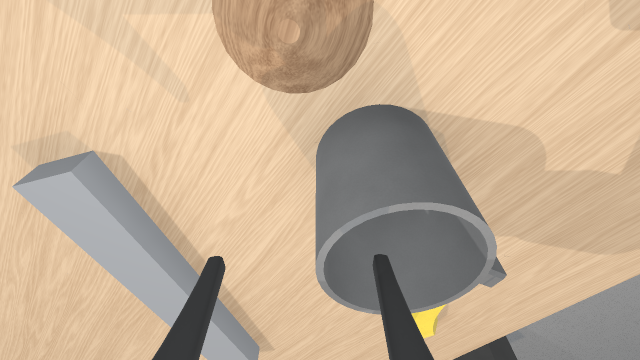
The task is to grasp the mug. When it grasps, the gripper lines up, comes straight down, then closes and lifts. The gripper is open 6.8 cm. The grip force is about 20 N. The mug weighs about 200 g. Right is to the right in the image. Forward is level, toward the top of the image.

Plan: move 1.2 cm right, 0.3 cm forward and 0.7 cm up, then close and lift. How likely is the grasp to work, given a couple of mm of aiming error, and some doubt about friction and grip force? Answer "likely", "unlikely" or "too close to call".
too close to call
